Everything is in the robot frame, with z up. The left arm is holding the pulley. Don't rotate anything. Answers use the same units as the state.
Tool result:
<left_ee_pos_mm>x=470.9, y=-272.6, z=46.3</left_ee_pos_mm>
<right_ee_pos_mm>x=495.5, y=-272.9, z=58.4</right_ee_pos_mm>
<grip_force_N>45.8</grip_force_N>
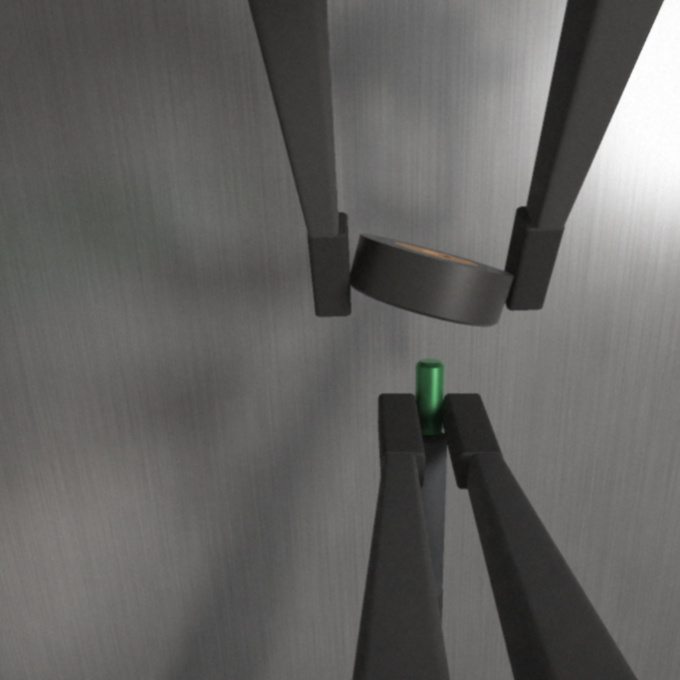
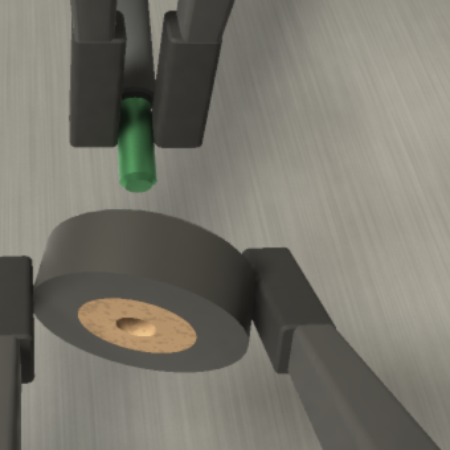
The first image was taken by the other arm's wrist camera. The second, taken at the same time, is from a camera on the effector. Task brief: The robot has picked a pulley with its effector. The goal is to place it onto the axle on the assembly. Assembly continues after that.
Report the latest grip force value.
45.8 N
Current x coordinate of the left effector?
470.9
